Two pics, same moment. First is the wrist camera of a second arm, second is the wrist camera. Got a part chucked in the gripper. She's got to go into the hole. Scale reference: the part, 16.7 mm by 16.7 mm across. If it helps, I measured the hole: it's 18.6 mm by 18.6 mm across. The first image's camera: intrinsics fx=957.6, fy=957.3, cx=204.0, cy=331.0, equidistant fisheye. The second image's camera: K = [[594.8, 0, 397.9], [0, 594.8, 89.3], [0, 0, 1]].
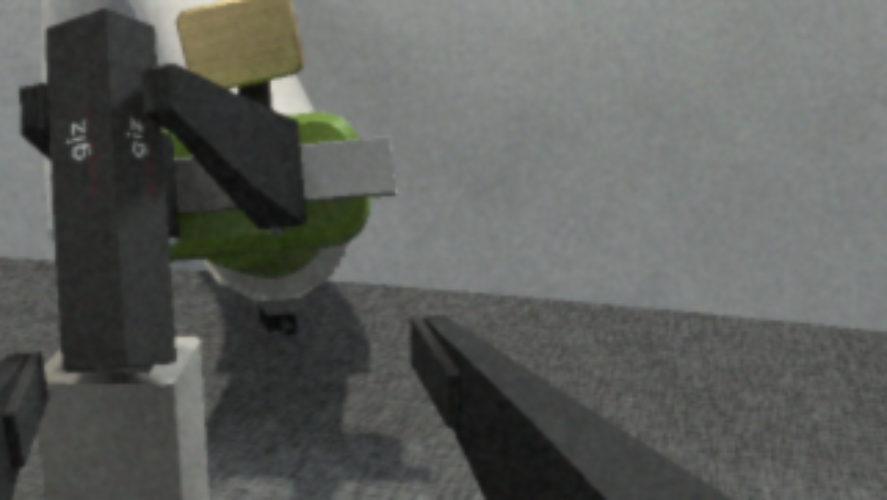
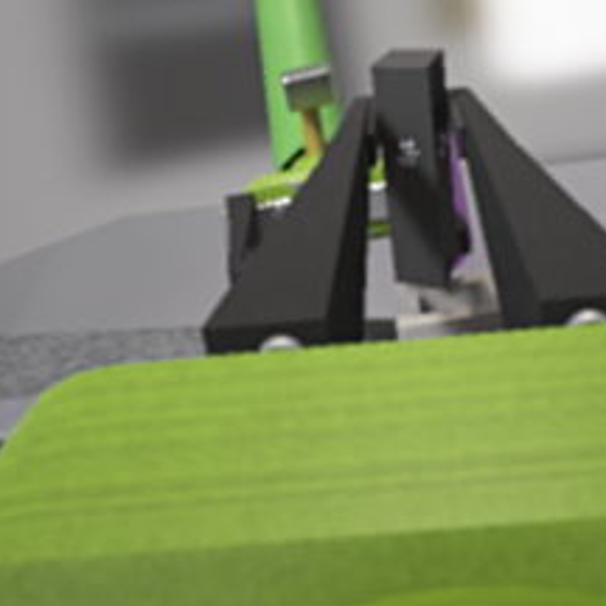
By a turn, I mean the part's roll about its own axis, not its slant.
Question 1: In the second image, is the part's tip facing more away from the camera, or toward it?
away
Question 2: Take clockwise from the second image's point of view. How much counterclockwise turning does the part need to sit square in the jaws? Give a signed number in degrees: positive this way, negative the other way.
20
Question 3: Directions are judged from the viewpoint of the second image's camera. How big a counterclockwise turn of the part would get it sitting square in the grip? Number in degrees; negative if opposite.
20
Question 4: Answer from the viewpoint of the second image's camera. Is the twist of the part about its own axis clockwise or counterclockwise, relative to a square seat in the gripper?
clockwise
